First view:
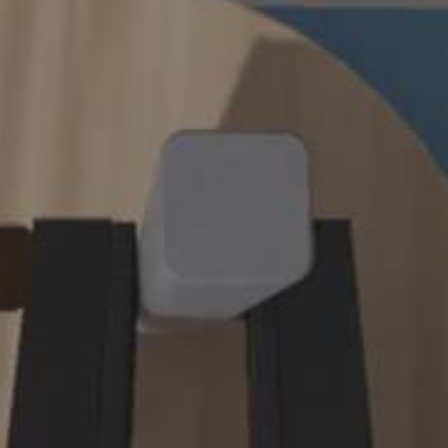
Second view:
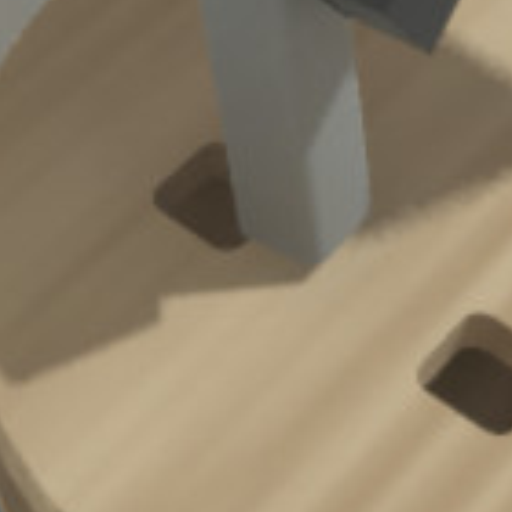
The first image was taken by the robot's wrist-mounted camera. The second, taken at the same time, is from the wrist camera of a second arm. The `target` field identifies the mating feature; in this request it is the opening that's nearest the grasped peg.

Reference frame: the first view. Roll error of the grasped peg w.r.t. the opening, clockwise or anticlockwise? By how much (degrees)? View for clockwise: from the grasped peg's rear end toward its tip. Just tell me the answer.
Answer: anticlockwise, 2 deg
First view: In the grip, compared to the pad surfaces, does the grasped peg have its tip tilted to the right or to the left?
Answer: left
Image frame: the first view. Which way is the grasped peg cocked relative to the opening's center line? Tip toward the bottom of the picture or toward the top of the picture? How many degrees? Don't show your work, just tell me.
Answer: 0 deg
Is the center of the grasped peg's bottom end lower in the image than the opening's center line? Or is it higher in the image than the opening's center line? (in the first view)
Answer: lower
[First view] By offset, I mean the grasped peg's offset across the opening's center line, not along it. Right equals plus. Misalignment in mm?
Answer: -7 mm
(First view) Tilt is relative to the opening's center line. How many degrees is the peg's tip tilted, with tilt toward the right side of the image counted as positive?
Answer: -11°
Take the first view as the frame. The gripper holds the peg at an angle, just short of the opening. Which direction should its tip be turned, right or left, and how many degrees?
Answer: Right, 11 degrees
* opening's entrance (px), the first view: x=247, y=273
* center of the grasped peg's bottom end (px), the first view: x=174, y=289
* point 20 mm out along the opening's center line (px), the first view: x=226, y=256
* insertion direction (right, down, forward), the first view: [0.09, 0.27, 0.96]
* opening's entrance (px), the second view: x=222, y=195
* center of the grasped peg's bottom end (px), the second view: x=306, y=219
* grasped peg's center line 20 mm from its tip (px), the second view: x=278, y=29
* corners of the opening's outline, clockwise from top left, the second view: x=143, y=199, x=215, y=134, x=300, y=190, x=229, y=258
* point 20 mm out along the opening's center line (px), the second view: x=228, y=25
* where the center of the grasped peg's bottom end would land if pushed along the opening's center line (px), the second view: x=305, y=227
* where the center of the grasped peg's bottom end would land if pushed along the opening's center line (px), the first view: x=175, y=290
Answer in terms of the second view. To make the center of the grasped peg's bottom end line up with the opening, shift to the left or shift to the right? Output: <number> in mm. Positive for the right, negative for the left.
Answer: -7
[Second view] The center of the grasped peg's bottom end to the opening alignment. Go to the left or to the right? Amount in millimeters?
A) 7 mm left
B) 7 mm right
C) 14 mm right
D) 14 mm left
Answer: A
